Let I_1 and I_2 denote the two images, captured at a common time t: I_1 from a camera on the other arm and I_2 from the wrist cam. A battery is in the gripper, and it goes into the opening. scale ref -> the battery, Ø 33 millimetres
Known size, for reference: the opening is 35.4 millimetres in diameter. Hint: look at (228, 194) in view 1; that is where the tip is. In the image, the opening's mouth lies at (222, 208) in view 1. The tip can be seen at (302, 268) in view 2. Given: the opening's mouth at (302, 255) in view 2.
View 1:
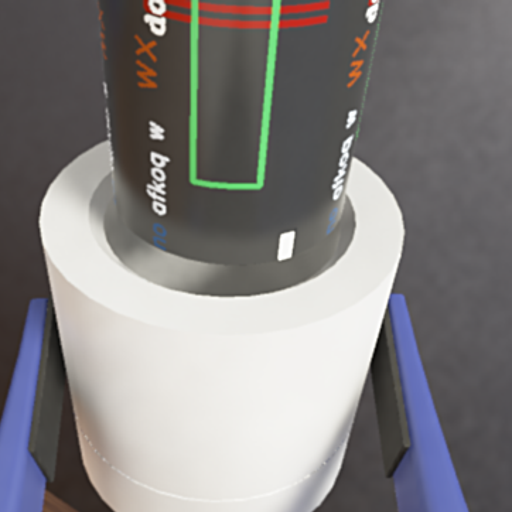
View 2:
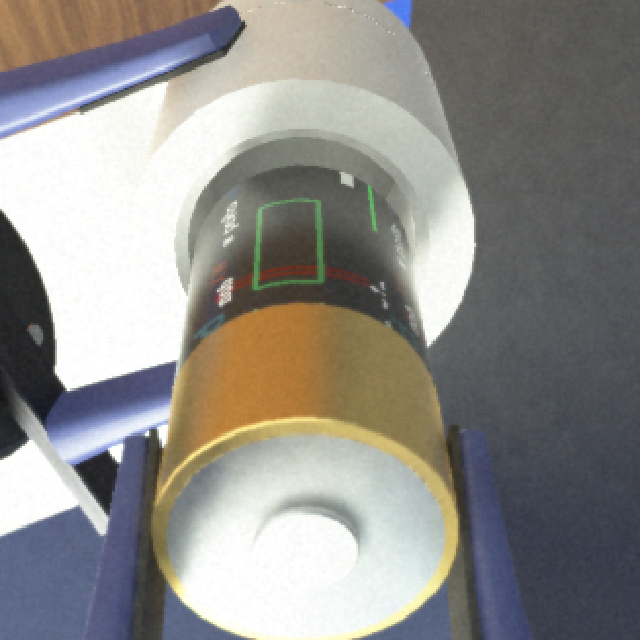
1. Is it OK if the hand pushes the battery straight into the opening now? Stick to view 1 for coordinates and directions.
Yes. It's lined up and straight, so slide it straight in.
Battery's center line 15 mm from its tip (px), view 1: (234, 95)
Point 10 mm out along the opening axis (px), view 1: (225, 147)
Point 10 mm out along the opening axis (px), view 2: (302, 287)
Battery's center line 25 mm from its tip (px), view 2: (303, 358)
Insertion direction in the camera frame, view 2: [-0.01, -0.65, 0.76]
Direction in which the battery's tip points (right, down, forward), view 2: [-0.01, -0.65, 0.76]
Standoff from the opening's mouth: 2.6 mm
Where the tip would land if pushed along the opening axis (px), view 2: (302, 260)
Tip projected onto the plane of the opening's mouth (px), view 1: (227, 209)

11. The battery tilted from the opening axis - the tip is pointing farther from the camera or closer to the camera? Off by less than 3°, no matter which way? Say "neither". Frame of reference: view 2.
neither
